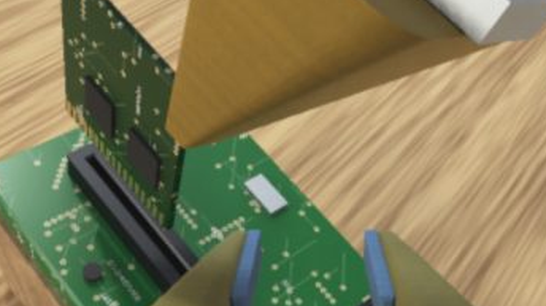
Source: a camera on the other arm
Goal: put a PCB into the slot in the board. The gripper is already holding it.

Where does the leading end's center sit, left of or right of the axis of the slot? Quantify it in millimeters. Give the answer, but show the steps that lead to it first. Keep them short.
Leading end at (117, 167), slot at (136, 212)
Gap along the axis ≈ 13.4 mm
Pushed straight in, it lands at (116, 205)
Its miss has a component of 20.8 px left
Scale that way ≈ 4.79 px/mm
Offset = 20.8 / 4.79 = 4.3 mm
Answer: Left, 4.3 mm
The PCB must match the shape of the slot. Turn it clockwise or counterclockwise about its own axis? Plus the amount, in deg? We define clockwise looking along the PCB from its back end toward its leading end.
0°
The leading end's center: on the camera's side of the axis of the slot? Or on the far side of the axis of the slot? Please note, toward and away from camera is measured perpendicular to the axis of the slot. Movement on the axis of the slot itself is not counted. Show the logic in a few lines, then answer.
Leading end at (117, 167), slot at (136, 212)
Gap along the axis ≈ 13.4 mm
Pushed straight in, it lands at (116, 205)
Its miss has a component of 6.1 px away from the camera
Scale that way ≈ 3.84 px/mm
Offset = 6.1 / 3.84 = 1.6 mm
Answer: Far side
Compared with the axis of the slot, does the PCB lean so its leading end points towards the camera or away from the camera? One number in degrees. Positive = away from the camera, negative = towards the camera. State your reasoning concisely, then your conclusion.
If it were straight, the PCB would be seen about 37° from end-on
It's seen about 37° from end-on
Its back end leans 37 - 37 = 0°
Answer: 0
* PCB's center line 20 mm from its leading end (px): (120, 100)
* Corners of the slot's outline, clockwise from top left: (86, 158), (94, 154), (189, 270), (181, 274)
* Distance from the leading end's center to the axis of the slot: 4.6 mm
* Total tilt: 0°
